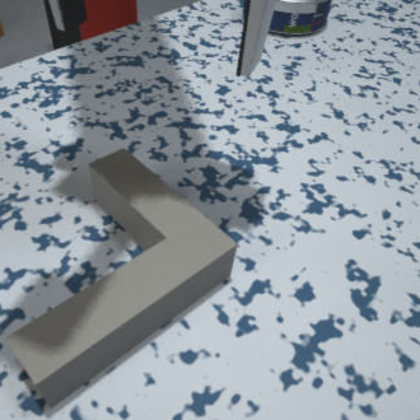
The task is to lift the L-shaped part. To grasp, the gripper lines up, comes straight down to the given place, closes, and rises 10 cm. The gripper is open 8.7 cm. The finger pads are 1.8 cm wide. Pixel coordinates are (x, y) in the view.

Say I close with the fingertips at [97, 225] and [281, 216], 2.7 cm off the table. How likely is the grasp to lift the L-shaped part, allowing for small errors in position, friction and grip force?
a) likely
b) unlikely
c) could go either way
c
